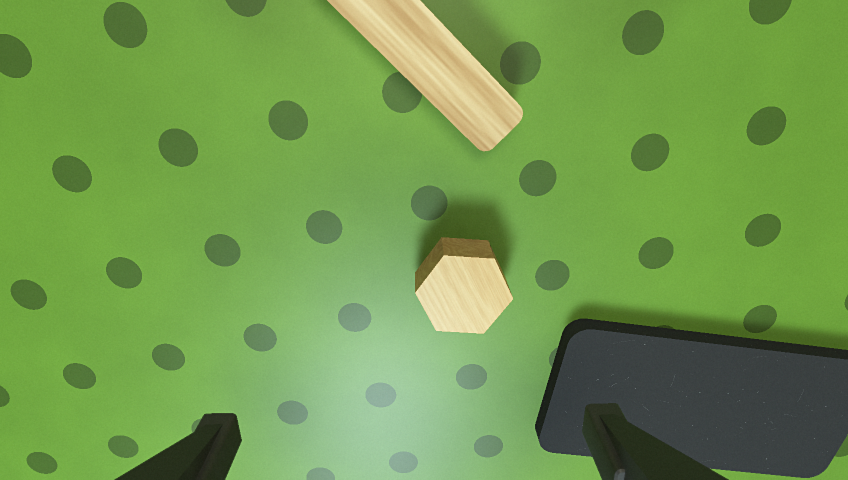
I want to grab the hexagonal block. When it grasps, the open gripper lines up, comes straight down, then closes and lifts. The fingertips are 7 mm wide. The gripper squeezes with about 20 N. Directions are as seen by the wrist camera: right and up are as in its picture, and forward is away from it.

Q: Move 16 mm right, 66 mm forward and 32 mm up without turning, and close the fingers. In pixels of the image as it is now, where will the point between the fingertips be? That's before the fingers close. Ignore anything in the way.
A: [456, 279]

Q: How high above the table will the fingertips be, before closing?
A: 22 mm

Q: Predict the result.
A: The fingers miss it, and close on air.

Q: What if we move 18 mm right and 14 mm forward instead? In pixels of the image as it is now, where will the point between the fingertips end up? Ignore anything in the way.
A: [476, 405]

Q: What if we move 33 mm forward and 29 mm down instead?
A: [414, 472]

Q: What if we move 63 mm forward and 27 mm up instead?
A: [415, 292]

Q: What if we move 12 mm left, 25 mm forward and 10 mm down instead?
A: [376, 425]
